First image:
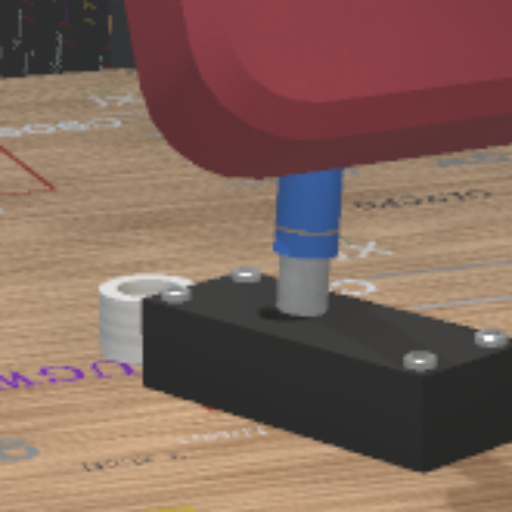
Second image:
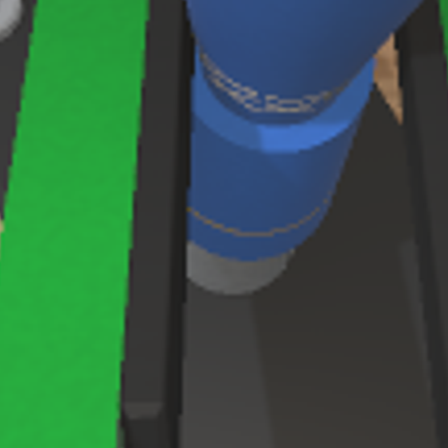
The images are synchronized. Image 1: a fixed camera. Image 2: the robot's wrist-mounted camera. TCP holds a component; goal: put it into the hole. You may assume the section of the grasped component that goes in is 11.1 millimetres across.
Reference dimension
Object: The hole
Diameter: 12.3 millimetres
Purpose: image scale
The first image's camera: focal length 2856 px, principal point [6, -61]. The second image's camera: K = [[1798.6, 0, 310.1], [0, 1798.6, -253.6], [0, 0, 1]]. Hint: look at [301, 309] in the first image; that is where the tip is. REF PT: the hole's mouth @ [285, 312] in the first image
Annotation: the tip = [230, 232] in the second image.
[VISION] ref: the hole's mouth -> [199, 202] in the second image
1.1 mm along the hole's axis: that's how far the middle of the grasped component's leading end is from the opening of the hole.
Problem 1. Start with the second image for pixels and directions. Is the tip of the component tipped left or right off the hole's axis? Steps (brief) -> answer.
Tip at [230, 232]
30 mm back along its center line: [268, 82]
If it were straight, that would be at [233, 83]
The difference has a component of 34.6 px right
At about 13.98 px/mm, that's 34.6 / 13.98 = 2.5 mm
Its rear end leans asin(2.5 / 30) = 5° that way, so its tip points left
Final answer: left

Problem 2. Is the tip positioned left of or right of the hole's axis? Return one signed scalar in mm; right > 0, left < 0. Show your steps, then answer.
Tip at [230, 232], hole at [199, 202]
Gap along the axis ≈ 1.1 mm
Pushed straight in, it lands at [230, 236]
Its miss has a component of 30.9 px right
Scale that way ≈ 11.64 px/mm
Offset = 30.9 / 11.64 = 2.7 mm
Final answer: 2.7

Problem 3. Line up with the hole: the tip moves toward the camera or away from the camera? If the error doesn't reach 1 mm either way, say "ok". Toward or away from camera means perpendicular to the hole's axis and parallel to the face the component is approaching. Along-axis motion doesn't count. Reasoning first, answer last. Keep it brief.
The second image: tip at [230, 232], hole at [199, 202]
The first image: tip at [301, 309], hole at [285, 312]
Let g be the gap along the axis, d the offset away from the second image's camera, and s the offset to the right in the second image
s ≈ 2.7 mm
In the second image it looks -2.5 mm out along the axis: 0.36 g + 0.93 d - 0.02 s = -2.5
In the first image it looks 0.5 mm out along the axis: 0.96 g + 0.26 d + 0.09 s = 0.5
Solving: g = 1.1 mm, d = -3.1 mm
Final answer: away
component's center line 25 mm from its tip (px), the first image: [309, 198]
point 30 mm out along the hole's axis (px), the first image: [283, 179]
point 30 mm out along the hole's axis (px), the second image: [196, 52]
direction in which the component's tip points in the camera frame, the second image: [-0.12, 0.57, 0.81]
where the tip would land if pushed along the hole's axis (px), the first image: [301, 314]

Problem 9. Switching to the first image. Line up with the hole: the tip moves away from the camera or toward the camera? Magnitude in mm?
away, 2.0 mm

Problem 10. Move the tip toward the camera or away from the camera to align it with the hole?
away
